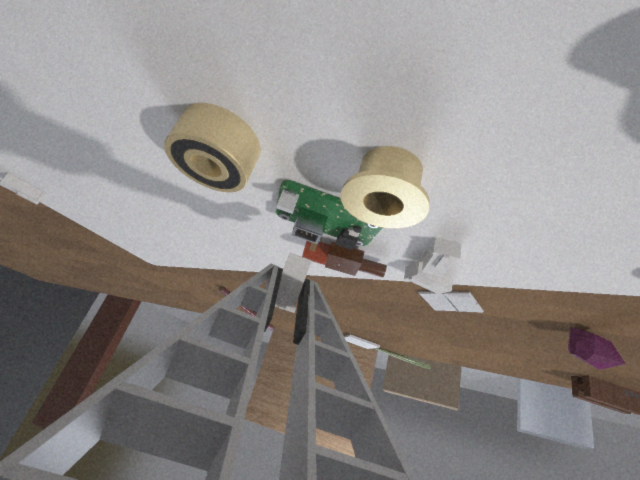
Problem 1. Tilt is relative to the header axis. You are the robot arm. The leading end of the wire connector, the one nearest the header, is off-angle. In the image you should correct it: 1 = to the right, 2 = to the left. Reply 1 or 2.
2
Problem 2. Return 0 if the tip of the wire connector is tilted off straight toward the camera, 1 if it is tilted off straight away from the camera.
0
